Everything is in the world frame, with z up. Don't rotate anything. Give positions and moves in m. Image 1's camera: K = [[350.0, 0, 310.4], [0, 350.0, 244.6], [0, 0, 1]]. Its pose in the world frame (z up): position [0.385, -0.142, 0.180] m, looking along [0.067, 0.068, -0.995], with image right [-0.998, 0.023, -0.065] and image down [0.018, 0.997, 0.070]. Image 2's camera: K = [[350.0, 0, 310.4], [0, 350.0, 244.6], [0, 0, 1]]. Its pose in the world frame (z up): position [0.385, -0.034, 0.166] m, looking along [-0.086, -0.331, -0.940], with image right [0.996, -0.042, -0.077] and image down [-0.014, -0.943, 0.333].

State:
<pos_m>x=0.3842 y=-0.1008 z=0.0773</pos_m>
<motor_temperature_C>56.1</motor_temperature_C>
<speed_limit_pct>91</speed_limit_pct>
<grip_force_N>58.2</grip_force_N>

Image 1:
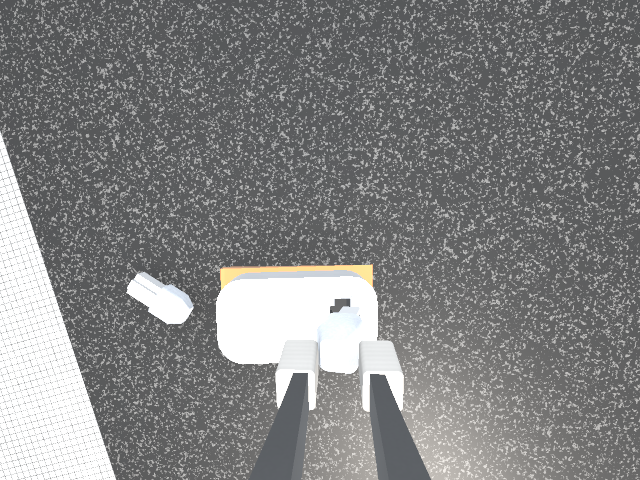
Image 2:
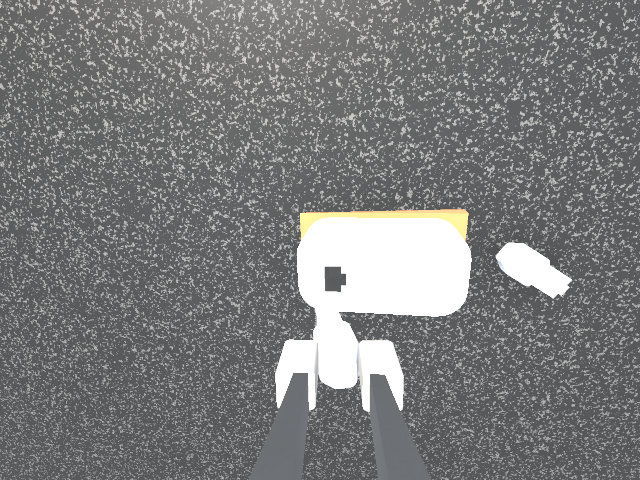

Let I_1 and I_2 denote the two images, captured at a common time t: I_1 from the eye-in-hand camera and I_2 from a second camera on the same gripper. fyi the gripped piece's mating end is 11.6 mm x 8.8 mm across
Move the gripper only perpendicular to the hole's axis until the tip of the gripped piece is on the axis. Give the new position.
x=0.3843 y=-0.0973 z=0.0773
